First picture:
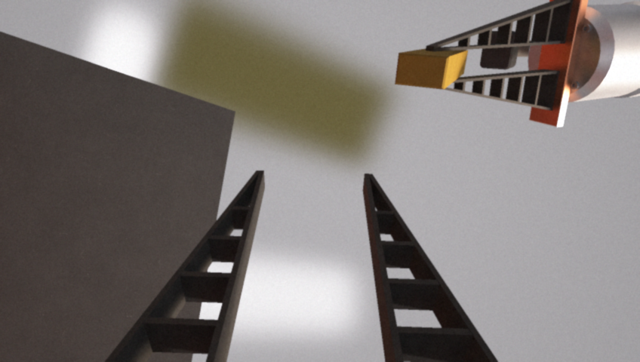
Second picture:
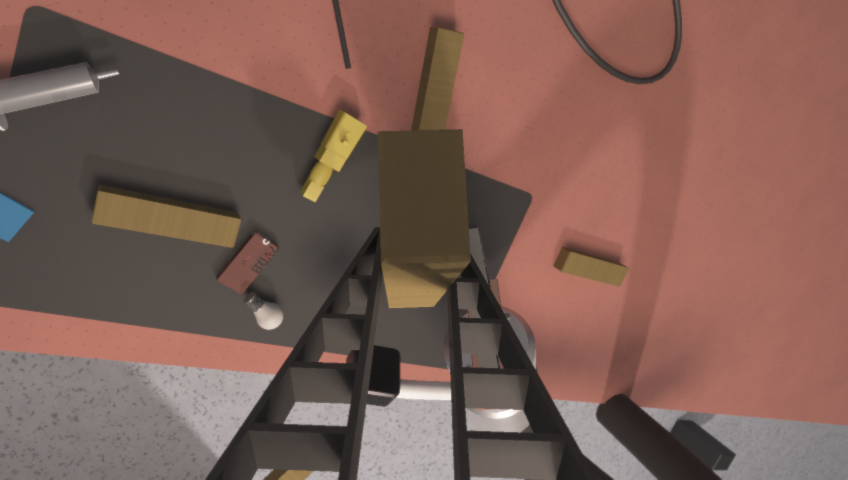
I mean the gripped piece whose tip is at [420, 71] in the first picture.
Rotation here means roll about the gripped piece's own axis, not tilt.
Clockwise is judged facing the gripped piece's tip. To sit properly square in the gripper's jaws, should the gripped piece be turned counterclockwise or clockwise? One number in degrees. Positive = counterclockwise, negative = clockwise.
4
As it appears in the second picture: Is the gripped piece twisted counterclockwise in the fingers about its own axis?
yes
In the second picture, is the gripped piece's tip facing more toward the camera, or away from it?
away
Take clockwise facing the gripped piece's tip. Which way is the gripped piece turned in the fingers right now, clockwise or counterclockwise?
clockwise
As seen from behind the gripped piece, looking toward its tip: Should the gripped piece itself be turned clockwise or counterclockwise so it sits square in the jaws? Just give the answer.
clockwise
